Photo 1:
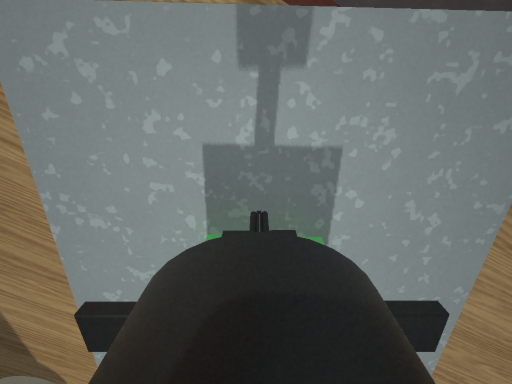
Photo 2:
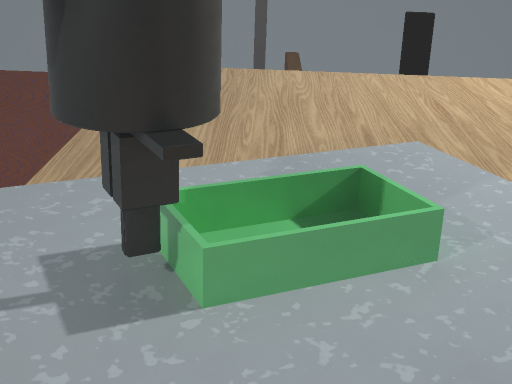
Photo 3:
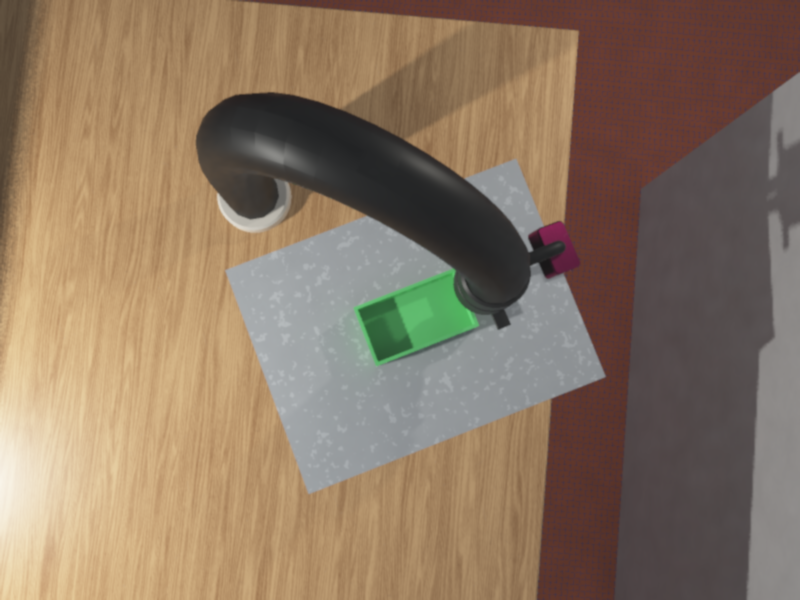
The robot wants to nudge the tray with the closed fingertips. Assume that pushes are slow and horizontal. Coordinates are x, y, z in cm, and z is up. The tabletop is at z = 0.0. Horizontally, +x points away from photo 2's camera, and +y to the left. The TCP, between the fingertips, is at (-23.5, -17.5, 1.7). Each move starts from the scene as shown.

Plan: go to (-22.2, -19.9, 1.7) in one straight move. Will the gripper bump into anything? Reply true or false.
true

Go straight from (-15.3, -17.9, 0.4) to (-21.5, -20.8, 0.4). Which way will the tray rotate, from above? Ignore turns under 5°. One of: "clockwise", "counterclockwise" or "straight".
counterclockwise

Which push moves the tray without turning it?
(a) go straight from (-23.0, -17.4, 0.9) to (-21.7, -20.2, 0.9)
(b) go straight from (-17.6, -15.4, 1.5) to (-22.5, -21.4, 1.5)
(a)

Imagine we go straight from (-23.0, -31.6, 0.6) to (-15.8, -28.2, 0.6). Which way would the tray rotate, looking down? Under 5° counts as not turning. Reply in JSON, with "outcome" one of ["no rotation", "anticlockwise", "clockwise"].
{"outcome": "anticlockwise"}

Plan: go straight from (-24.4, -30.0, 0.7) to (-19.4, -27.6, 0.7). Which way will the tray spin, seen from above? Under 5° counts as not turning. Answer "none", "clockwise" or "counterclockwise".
counterclockwise

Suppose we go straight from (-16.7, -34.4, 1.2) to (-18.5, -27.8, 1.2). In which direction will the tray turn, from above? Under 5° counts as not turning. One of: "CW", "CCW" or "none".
none

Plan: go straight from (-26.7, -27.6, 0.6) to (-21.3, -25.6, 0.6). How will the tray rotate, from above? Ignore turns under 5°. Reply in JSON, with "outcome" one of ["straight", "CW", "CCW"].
{"outcome": "straight"}

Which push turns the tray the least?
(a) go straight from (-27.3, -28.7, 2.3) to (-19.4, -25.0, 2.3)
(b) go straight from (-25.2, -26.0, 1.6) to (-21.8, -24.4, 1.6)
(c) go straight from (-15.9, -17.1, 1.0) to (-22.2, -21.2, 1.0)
(a)

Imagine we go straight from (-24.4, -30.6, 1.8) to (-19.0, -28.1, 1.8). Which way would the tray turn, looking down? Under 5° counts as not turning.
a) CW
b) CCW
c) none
b
